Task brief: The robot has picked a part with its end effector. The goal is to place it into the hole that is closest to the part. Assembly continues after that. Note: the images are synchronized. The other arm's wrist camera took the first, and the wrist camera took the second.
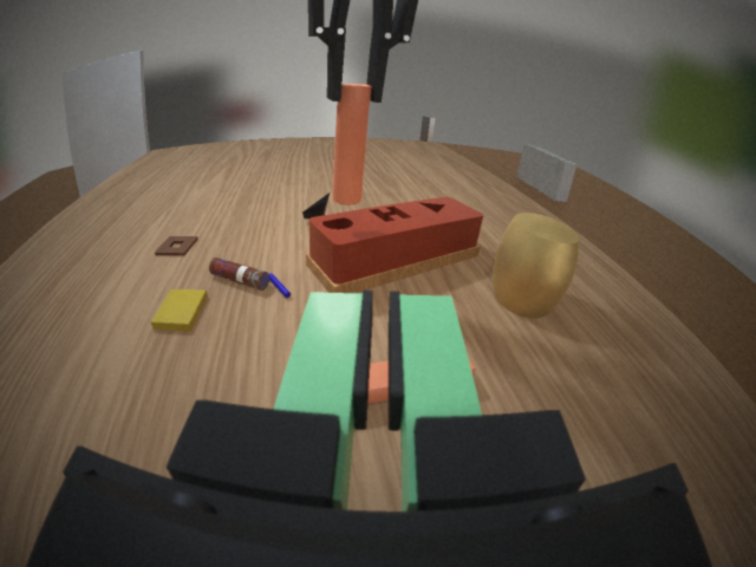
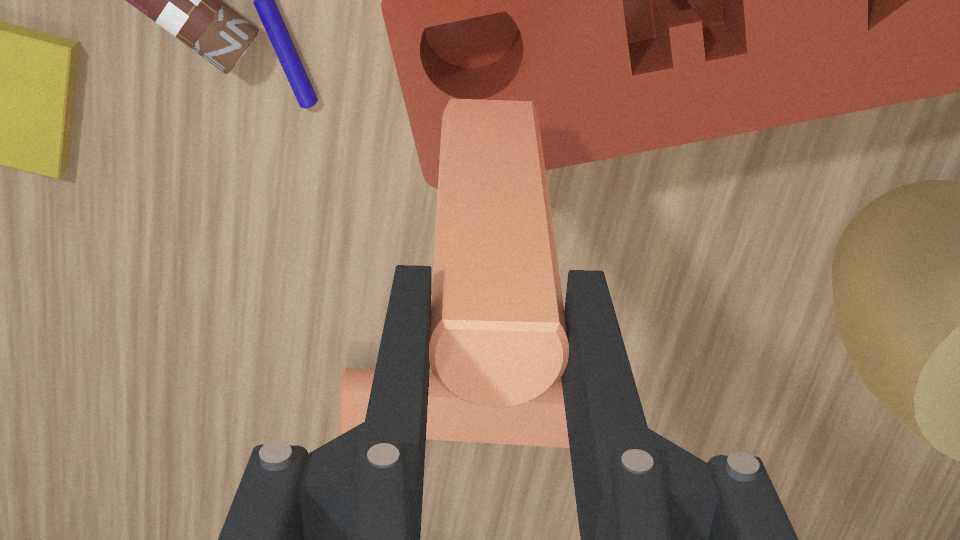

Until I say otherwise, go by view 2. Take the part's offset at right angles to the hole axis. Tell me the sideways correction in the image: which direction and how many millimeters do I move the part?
Left, 4.3 mm
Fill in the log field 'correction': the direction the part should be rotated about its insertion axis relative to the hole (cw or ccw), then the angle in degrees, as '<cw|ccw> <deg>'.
ccw 13.5
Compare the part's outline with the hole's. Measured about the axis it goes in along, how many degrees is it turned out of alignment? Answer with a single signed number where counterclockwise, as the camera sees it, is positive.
-13.5 degrees
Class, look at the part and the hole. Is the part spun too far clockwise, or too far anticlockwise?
clockwise
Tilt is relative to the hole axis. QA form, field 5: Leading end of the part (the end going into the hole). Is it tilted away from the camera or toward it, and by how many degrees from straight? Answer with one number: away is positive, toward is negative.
-3.3°
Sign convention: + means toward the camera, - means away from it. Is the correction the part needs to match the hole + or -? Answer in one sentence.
The correction is +.
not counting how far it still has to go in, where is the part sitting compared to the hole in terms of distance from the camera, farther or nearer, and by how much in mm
farther, 11.6 mm
